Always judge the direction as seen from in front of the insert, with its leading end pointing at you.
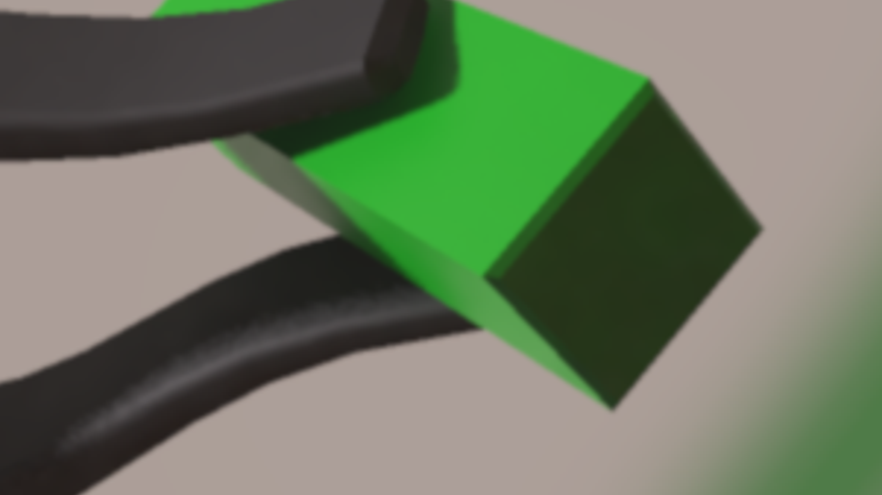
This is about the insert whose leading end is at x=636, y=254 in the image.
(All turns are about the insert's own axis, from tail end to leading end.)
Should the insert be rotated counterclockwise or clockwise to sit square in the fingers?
Clockwise
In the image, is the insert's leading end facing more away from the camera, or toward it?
Toward
